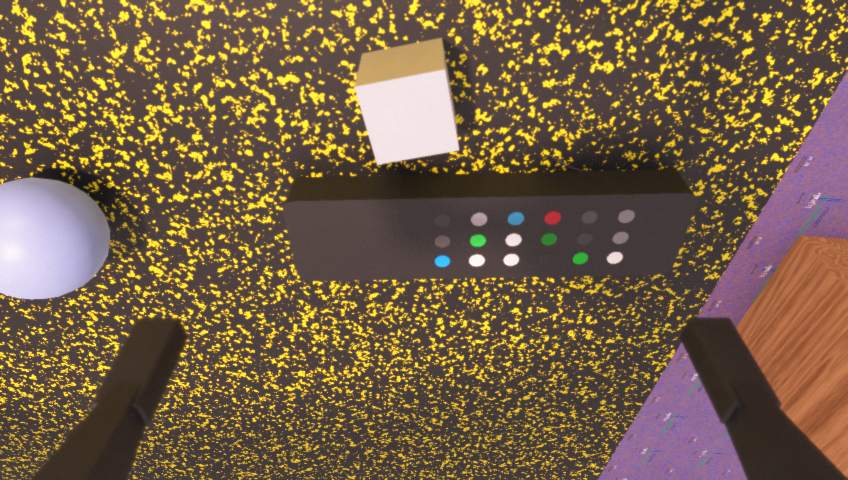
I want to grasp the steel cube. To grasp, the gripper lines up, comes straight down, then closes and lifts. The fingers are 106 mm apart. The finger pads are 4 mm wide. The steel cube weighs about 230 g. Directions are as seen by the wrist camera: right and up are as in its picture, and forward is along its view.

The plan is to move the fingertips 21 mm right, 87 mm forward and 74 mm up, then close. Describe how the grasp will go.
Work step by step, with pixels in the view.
Open fingertips: (346, 93) and (627, 94)
Their height above the table: 14 mm
Way in: clear.
The fingers overlap it by 17 mm from their tips.
Width at the pads: 30 mm
Once gripped, the pads press on it head-on.
Weight: about 230 g
Center of mass: (409, 100), 2 mm horizontally from the middle of where it's gripped
The pads can hold that.
Answer: It's held firmly, and lifts cleanly.

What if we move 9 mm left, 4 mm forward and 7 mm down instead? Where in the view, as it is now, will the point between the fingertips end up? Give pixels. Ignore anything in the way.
(395, 357)

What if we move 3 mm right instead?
(450, 329)

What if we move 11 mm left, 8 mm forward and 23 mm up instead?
(386, 220)
